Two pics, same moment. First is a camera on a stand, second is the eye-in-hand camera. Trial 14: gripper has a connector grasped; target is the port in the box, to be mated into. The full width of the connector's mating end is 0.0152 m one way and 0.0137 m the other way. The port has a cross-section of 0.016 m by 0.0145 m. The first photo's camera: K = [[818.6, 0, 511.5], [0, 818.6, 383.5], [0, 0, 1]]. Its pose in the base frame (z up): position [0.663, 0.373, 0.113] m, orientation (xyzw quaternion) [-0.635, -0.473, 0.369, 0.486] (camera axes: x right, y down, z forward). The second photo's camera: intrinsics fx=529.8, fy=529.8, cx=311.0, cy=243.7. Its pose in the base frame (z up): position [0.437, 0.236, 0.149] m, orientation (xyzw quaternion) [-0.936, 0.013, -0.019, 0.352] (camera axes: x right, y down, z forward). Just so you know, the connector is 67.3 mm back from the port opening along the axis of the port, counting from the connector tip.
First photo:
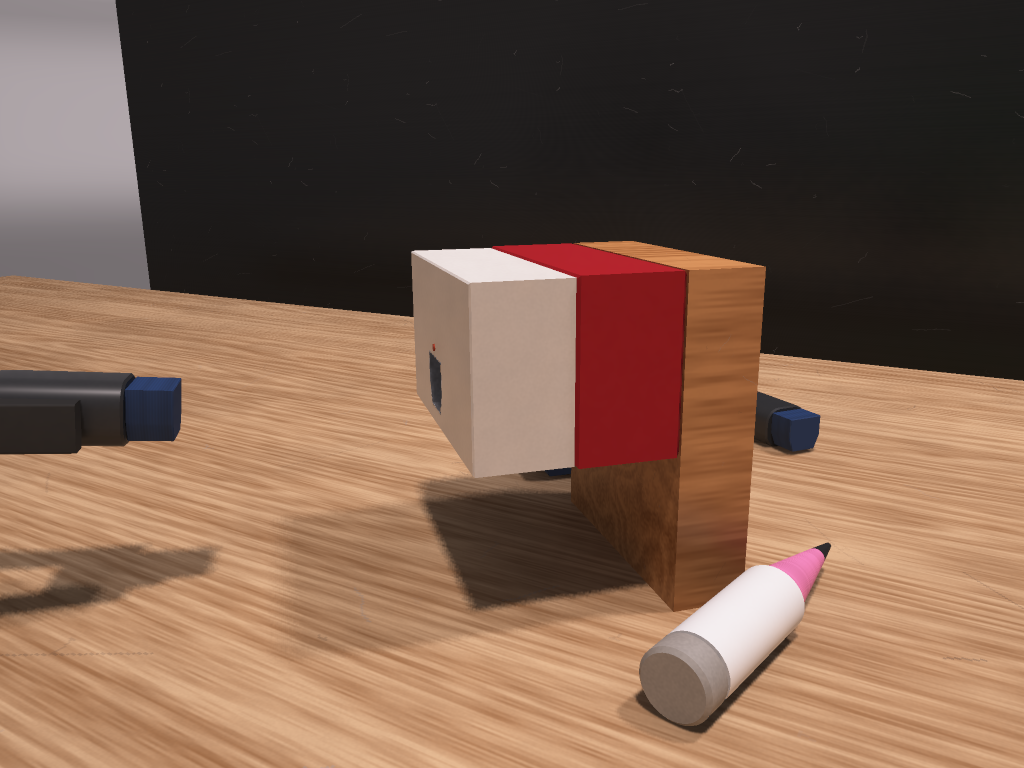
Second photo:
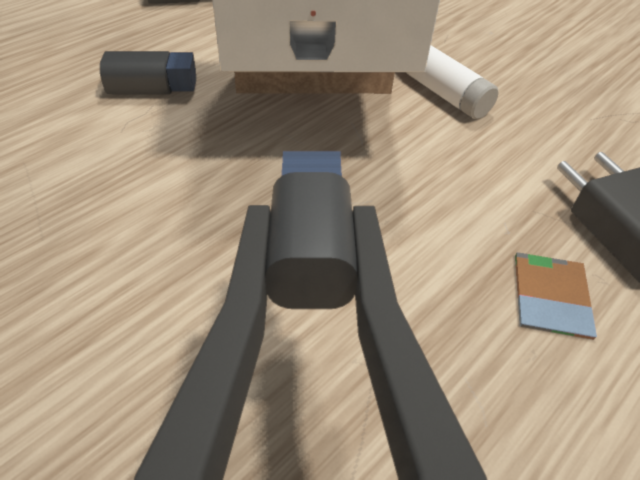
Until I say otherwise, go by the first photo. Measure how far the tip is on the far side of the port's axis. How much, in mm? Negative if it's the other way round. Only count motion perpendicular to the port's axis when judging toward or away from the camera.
3
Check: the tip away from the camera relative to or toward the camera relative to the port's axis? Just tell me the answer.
away
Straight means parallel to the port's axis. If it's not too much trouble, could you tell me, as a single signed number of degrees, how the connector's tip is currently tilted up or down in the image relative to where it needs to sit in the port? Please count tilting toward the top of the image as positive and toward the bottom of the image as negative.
-6°
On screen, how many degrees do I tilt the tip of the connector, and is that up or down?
6°, up
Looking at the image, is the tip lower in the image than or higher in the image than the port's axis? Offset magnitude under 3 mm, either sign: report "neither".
neither
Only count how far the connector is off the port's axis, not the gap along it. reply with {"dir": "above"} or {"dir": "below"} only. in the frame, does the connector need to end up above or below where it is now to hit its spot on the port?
{"dir": "above"}
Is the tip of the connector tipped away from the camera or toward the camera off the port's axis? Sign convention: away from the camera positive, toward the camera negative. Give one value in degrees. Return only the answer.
-1
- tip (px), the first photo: (177, 410)
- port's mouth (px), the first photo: (435, 382)
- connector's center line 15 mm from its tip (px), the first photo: (114, 408)
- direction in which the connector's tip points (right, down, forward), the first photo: [0.97, 0.03, 0.25]
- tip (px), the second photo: (311, 172)
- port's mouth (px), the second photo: (312, 41)
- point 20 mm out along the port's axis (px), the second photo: (314, 71)
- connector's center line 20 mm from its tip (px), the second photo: (311, 219)
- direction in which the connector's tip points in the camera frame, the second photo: [0.00, -0.68, 0.73]
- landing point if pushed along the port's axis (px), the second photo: (304, 47)
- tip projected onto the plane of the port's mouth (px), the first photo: (434, 388)
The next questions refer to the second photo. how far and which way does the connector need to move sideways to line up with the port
3 mm right
